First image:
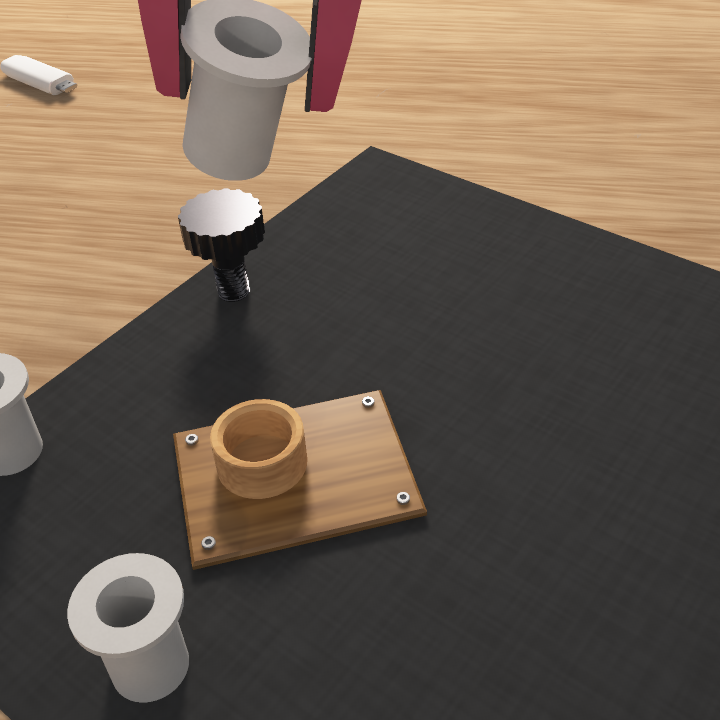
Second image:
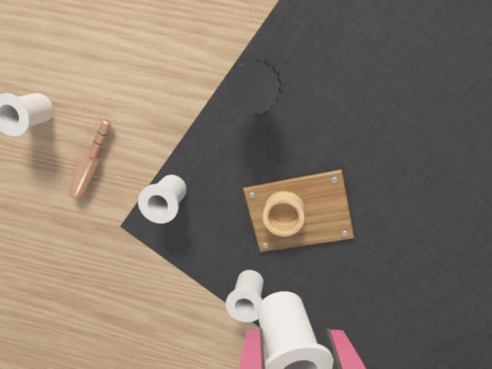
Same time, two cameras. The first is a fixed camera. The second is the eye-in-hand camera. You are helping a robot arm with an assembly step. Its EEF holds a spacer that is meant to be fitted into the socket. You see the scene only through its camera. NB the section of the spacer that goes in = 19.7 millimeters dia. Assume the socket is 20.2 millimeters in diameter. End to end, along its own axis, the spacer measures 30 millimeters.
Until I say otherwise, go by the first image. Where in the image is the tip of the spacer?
(226, 150)

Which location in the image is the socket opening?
(256, 432)

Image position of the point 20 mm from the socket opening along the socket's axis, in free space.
(248, 383)

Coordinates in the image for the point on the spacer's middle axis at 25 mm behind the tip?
(244, 56)

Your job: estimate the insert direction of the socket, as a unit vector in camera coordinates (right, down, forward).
[0.04, 0.73, 0.68]

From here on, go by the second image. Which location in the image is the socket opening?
(283, 218)

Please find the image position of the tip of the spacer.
(280, 308)

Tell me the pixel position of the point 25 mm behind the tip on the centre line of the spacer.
(295, 360)

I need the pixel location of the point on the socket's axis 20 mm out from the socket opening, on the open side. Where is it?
(281, 232)

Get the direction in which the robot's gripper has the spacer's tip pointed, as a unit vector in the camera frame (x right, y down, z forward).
[-0.15, -0.48, 0.86]

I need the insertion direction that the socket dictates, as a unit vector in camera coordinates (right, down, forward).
[0.15, -0.35, 0.92]

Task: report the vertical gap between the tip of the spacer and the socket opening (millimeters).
92 mm

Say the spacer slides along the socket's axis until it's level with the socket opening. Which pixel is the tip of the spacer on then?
(289, 216)

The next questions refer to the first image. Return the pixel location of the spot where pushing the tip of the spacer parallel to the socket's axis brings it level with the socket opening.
(270, 426)

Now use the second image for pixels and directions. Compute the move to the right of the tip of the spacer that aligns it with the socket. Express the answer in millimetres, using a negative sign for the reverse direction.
-4

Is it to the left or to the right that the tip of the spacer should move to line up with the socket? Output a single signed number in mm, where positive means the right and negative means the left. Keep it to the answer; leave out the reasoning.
-4

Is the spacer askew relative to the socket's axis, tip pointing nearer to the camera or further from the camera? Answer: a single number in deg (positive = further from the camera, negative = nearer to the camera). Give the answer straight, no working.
-7

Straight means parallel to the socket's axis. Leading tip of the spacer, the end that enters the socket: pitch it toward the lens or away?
Away

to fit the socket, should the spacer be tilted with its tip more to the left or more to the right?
right

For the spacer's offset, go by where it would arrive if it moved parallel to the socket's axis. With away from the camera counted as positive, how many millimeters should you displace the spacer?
2 mm

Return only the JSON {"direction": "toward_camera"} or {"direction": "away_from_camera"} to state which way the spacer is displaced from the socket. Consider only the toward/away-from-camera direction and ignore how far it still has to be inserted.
{"direction": "toward_camera"}

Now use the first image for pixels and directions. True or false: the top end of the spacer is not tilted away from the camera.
True

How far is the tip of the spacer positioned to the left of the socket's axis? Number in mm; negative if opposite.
-4

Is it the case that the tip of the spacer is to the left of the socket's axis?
no
